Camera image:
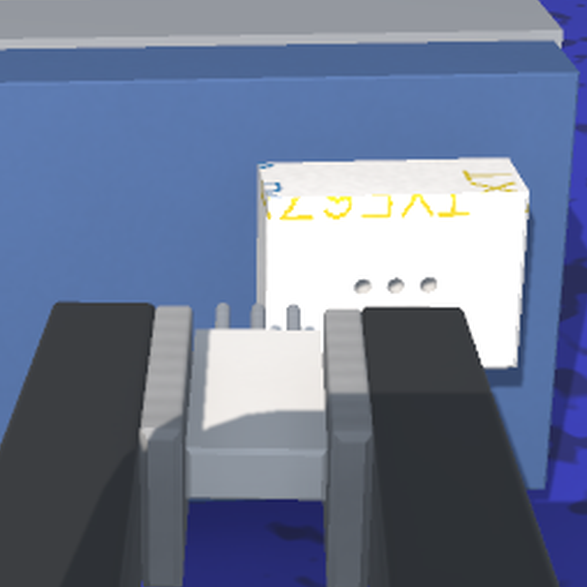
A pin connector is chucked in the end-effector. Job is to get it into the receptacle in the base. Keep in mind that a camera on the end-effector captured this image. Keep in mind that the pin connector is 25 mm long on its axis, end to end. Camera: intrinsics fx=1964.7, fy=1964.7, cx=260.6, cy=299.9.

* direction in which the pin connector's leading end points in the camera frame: [0.00, -0.41, 0.91]
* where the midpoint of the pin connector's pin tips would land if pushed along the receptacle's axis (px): (250, 273)
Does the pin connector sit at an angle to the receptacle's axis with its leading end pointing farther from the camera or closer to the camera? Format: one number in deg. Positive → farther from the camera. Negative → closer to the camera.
+2
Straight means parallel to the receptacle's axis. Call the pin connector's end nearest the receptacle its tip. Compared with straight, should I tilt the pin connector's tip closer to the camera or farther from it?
Closer to the camera.
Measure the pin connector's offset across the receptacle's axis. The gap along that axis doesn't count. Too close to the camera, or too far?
Too close.
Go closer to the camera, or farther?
Farther.
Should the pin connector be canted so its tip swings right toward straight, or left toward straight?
Left
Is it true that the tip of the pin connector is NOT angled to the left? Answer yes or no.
yes
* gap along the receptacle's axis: 6.5 mm
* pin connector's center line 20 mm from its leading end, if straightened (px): (288, 440)
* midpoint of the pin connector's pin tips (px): (258, 309)
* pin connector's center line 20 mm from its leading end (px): (256, 440)
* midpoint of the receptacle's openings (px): (396, 287)
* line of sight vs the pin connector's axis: 24 deg
